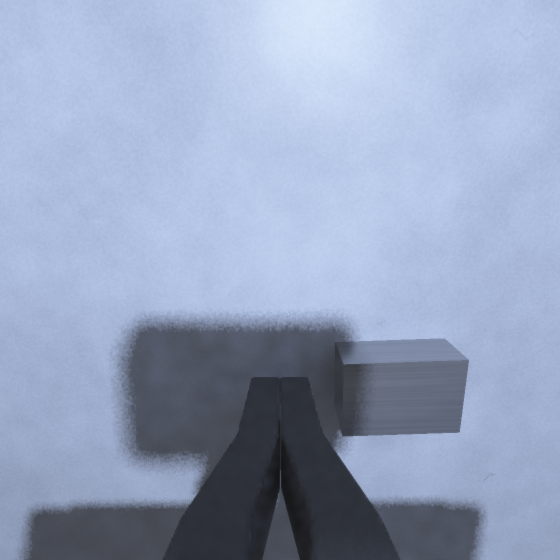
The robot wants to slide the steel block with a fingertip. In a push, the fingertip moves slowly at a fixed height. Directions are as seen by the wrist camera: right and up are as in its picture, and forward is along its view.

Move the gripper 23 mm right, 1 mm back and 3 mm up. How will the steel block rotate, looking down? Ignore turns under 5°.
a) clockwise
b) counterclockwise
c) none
c

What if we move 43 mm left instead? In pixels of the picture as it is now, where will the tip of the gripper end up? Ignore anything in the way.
[147, 404]
